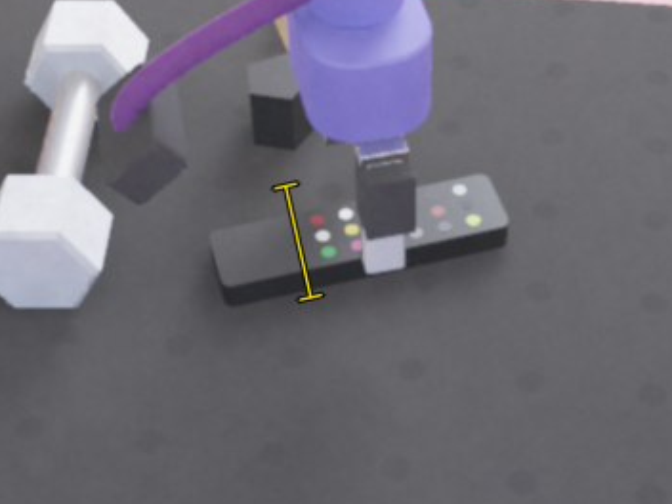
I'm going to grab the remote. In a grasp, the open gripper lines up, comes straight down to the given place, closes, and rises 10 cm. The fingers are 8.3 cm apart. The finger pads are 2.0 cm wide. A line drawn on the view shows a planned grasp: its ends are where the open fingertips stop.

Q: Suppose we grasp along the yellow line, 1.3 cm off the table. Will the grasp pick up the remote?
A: Yes
